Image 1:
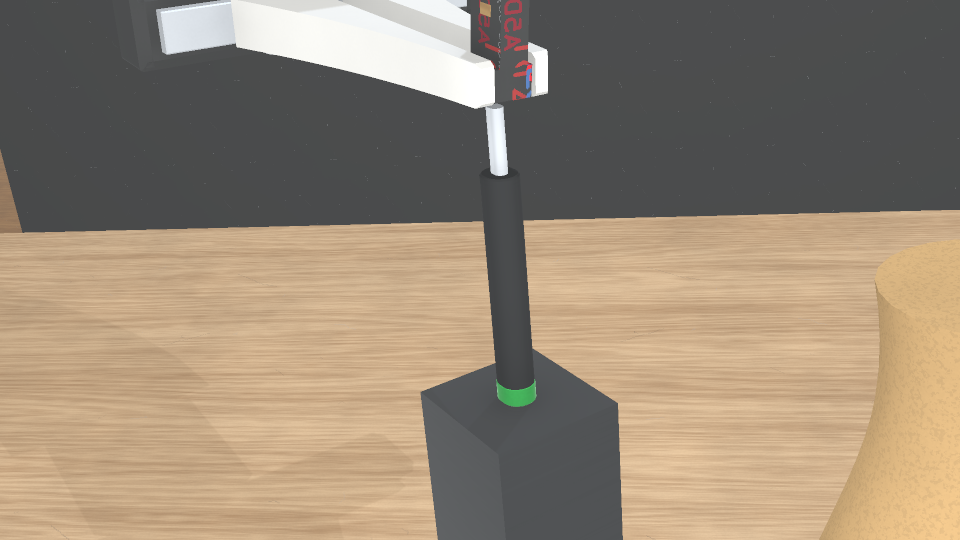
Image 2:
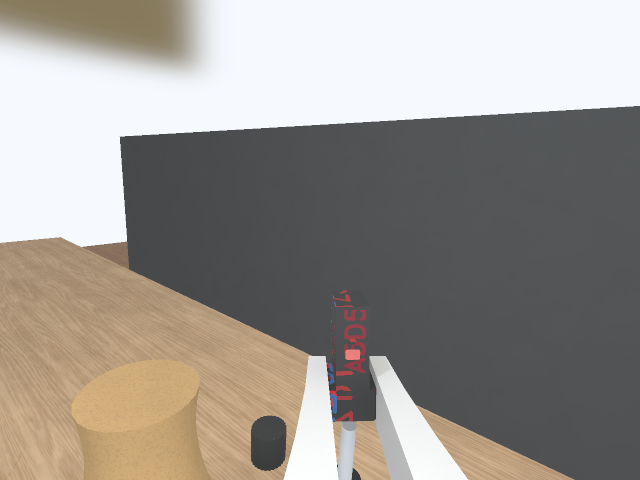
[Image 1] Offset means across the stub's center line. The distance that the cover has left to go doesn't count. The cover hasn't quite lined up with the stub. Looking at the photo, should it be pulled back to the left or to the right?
It should be pulled back to the left.
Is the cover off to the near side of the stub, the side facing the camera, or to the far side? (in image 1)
near
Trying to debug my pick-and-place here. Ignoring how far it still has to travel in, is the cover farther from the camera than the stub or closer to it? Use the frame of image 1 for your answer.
Closer
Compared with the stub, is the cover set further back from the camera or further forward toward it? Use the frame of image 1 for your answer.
Further forward
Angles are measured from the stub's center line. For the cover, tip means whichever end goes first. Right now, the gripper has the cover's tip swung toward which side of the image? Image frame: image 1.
Left
